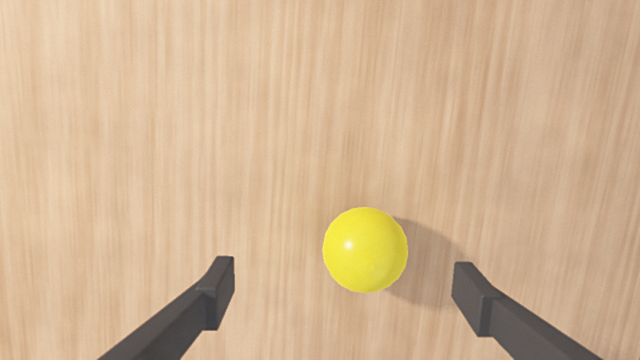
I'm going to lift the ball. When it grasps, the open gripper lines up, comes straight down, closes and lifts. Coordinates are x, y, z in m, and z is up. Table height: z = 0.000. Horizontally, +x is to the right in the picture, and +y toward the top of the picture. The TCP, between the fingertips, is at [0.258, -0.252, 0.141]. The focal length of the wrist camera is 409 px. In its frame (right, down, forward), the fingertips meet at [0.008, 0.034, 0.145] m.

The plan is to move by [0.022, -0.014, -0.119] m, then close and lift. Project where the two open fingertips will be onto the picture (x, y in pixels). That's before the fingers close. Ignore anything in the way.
[307, 214] and [426, 217]

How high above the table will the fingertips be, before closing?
0.023 m

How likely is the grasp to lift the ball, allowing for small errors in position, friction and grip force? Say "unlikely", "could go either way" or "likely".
could go either way

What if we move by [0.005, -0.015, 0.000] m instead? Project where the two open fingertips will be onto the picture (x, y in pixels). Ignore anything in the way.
[249, 312] and [461, 317]

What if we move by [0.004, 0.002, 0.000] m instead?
[247, 269] and [464, 275]
